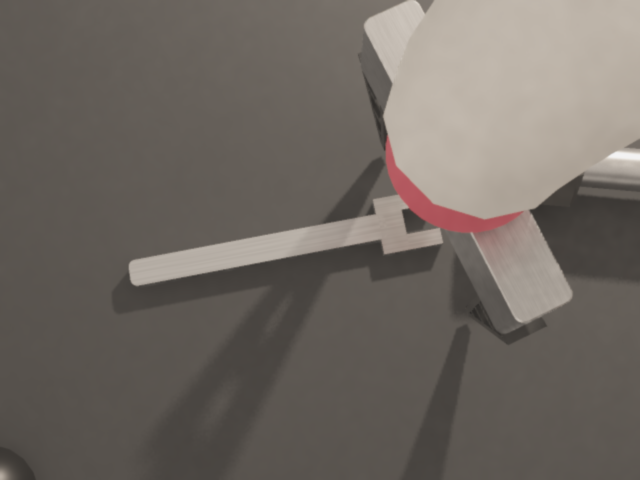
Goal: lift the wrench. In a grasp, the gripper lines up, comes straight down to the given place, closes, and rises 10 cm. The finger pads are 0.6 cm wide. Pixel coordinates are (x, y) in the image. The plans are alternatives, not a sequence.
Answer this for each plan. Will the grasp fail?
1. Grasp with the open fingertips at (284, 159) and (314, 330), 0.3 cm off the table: No
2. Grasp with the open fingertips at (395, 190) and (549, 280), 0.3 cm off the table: Yes
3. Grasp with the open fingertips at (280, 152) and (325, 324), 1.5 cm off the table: Yes
